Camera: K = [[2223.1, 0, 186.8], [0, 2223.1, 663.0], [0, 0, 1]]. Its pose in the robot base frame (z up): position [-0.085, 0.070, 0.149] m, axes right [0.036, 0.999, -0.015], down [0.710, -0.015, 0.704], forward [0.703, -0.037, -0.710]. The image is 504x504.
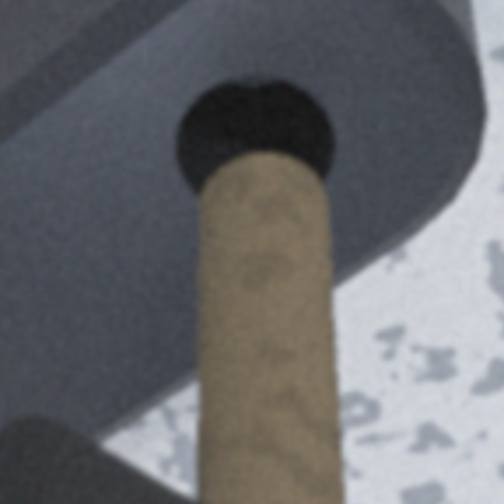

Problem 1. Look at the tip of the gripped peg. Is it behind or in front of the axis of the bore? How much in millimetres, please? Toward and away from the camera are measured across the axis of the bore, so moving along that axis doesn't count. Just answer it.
In front, 0.5 mm

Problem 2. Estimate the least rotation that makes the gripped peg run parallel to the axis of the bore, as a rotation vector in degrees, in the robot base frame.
[0, 0, 0]

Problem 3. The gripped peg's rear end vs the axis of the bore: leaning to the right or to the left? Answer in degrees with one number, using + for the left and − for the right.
0

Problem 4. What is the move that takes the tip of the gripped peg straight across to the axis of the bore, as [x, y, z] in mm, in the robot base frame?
[0.5, -0.5, 0.0]

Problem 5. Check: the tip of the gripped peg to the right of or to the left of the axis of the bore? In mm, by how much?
Right, 0.5 mm

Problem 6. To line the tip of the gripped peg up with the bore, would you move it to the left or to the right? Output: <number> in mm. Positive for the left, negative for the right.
+0.5

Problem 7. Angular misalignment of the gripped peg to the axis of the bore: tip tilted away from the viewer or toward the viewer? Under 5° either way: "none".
none

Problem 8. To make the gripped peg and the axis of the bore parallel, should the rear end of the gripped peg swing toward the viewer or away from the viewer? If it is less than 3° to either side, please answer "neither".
neither
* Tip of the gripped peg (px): (263, 210)
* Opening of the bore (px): (255, 147)
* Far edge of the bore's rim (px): (256, 216)
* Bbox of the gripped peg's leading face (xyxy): [199, 154, 328, 264]
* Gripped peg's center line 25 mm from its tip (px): (270, 487)
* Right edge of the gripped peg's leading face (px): (328, 208)
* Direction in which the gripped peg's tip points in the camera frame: [0.01, -0.70, 0.71]
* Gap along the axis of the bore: 7.6 mm
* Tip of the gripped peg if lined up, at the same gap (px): (255, 217)
